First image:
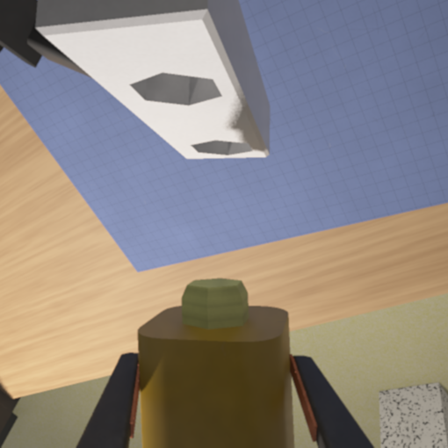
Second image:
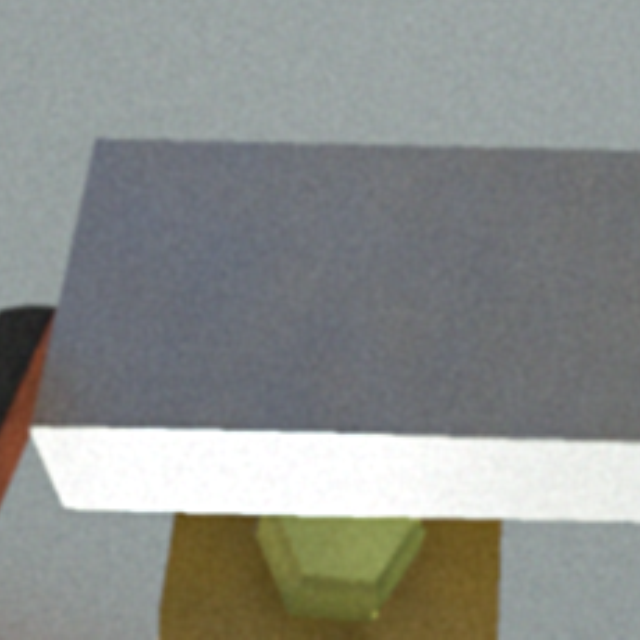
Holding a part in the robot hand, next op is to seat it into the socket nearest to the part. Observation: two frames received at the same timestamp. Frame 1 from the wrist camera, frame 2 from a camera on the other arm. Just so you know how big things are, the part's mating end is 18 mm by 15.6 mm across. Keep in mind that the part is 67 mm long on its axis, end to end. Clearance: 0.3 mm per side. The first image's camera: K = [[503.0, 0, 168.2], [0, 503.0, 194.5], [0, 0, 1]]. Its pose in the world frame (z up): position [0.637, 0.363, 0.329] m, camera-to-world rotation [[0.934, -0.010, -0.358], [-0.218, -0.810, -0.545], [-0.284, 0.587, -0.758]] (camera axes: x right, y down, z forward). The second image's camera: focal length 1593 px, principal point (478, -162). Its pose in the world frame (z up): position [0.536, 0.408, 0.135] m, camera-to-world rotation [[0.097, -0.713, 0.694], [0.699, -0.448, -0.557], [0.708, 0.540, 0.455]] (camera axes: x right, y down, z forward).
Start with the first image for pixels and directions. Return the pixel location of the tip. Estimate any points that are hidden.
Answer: (214, 282)
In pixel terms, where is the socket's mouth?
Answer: (222, 148)
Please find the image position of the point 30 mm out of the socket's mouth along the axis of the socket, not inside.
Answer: (218, 255)
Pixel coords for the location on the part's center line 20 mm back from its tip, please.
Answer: (217, 360)
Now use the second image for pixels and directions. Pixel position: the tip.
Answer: (346, 514)
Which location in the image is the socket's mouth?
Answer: (248, 353)
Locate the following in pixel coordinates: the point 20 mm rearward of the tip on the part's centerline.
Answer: (330, 572)
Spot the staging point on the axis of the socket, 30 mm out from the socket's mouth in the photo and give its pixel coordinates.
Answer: (276, 488)
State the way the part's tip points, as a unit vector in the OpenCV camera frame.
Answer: [0.15, -0.65, -0.74]
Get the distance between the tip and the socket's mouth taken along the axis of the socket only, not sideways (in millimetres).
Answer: 37.1 mm
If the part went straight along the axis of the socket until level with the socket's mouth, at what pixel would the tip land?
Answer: (323, 351)
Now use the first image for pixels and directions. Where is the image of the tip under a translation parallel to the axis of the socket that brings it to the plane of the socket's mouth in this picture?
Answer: (218, 142)
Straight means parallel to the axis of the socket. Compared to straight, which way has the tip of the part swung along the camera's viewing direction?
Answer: Toward the camera
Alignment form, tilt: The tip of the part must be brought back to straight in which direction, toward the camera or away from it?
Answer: The tip must be brought back 8° away from the camera.
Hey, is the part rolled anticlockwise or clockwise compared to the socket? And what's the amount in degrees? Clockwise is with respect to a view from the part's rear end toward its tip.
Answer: anticlockwise, 1 degree
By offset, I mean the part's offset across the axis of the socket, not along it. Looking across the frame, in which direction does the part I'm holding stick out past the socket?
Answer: To the left.
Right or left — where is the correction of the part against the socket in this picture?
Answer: Right
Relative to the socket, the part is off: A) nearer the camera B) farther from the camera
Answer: A
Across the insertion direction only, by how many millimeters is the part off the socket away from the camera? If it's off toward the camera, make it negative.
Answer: -6.7 mm
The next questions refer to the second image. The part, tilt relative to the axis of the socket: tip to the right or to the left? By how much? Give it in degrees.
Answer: right, 8 degrees
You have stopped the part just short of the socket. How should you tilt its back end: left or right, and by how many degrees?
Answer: Right, 8°
